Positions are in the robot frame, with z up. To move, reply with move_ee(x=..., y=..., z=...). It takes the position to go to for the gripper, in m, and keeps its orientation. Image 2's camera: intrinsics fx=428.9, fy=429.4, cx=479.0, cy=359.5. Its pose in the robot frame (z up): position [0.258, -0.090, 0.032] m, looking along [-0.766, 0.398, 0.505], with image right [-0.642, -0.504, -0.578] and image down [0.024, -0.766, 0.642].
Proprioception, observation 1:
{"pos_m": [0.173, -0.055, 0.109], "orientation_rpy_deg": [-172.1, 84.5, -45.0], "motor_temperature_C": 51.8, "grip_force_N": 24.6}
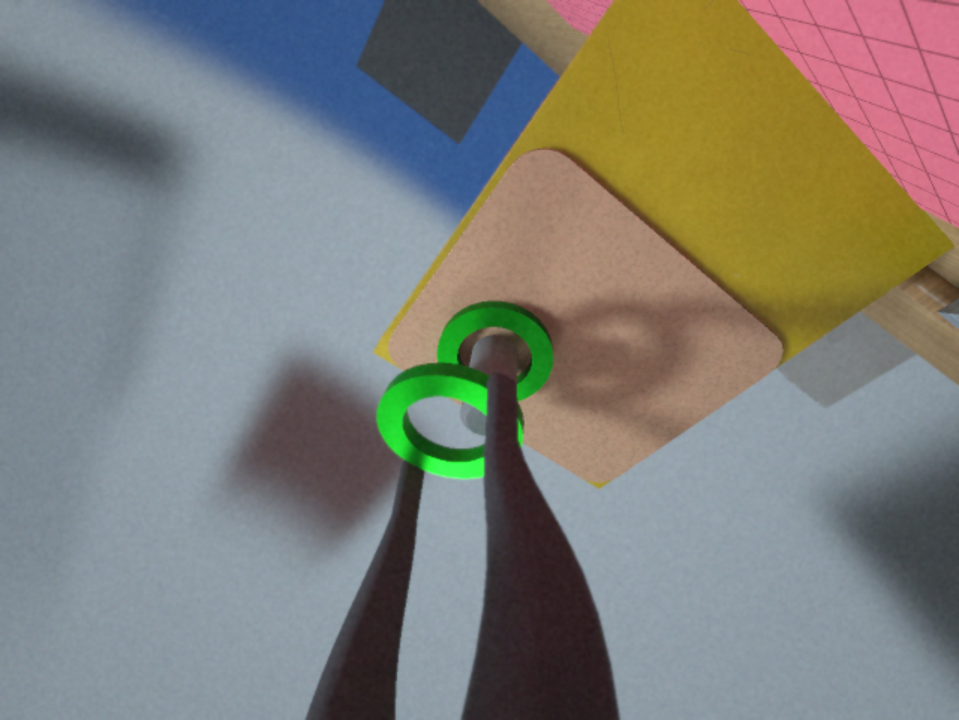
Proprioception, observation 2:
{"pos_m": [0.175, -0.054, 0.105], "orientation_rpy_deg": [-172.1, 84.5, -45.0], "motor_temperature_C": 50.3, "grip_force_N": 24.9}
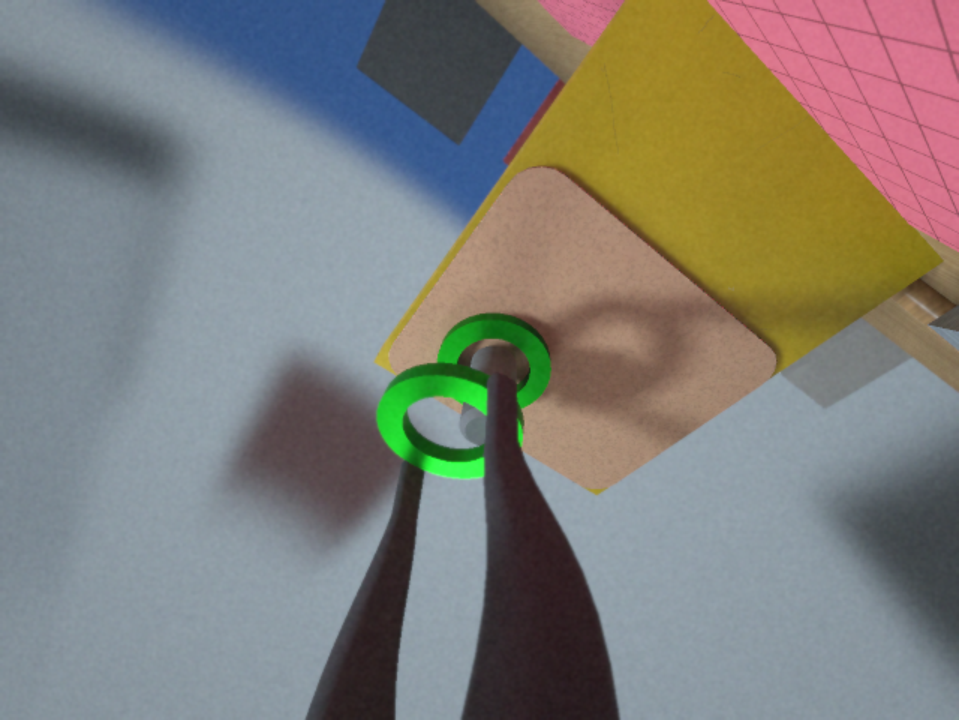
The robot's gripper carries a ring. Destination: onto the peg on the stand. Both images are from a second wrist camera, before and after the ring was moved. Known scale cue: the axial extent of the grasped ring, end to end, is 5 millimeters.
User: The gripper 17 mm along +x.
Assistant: move_ee(x=0.192, y=-0.054, z=0.105)

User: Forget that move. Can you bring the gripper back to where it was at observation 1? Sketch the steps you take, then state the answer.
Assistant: Now at [0.175, -0.054, 0.105]
Move by [-0.002, -0.001, 0.004]
x: 0.175 - 0.002 = 0.173
y: -0.054 - 0.001 = -0.055
z: 0.105 + 0.004 = 0.109
Answer: move_ee(x=0.173, y=-0.055, z=0.109)

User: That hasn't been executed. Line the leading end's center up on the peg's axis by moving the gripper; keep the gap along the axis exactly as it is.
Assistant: move_ee(x=0.167, y=-0.062, z=0.105)
